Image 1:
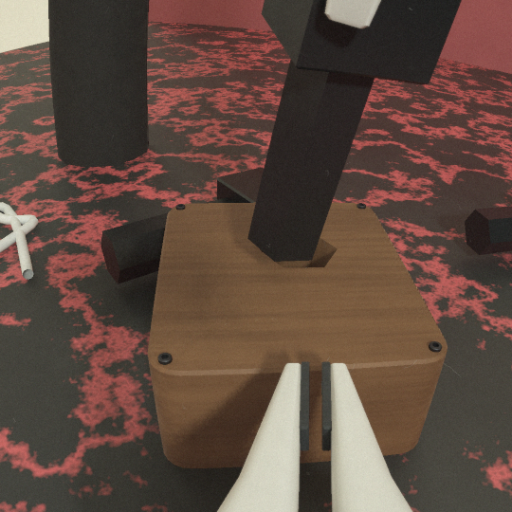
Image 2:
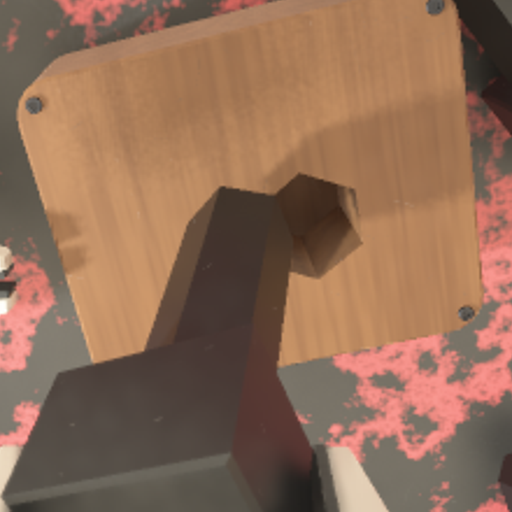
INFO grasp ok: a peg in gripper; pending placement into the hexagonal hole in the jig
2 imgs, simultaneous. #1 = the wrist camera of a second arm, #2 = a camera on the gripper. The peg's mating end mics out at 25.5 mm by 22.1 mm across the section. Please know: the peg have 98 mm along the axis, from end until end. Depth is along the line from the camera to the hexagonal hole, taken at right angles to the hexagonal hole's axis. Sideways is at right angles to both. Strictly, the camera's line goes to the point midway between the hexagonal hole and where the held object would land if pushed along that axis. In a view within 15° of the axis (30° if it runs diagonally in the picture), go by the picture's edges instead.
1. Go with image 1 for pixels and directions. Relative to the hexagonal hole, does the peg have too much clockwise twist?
No.
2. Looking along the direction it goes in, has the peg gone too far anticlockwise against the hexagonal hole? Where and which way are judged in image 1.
Yes
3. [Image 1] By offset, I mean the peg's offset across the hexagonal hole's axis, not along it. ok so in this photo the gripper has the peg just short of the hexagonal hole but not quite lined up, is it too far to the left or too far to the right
too far to the left
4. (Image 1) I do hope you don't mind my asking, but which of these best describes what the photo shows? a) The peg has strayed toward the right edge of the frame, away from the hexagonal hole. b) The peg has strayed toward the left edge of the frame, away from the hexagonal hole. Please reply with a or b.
b
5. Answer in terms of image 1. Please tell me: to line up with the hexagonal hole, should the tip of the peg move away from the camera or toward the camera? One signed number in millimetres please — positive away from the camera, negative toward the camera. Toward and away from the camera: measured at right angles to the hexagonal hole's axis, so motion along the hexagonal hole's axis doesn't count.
18.5
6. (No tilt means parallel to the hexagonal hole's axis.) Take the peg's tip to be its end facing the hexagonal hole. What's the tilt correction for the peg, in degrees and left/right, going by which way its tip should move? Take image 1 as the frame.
10° right
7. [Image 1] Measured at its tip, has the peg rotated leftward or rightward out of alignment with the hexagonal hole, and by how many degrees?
Leftward, 10°
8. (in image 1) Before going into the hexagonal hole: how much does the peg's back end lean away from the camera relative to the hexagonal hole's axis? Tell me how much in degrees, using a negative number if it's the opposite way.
-11
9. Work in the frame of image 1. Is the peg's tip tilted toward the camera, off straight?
No.
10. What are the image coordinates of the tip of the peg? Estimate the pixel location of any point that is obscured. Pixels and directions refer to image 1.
(284, 237)
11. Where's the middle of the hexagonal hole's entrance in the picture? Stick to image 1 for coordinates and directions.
(299, 249)
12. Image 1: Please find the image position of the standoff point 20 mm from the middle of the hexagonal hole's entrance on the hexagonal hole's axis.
(302, 201)
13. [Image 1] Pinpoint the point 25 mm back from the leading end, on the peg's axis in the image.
(302, 177)
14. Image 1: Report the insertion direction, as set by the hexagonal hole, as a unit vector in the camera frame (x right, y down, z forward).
[-0.07, 0.84, 0.54]
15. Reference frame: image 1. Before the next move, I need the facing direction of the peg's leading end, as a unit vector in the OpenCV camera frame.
[-0.24, 0.70, 0.68]
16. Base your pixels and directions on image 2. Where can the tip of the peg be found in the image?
(240, 231)
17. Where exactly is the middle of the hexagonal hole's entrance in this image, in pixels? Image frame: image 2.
(309, 227)
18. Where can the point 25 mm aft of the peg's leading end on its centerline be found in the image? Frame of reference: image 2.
(227, 289)
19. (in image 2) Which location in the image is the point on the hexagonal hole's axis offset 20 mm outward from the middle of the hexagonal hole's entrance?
(321, 255)
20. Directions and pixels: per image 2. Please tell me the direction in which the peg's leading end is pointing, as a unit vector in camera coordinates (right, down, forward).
[0.20, -0.57, 0.80]
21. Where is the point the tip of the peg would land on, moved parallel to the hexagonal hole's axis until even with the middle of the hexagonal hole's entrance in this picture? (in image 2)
(236, 212)
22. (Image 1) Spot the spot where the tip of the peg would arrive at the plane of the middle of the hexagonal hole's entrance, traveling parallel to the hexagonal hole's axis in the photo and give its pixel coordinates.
(282, 275)
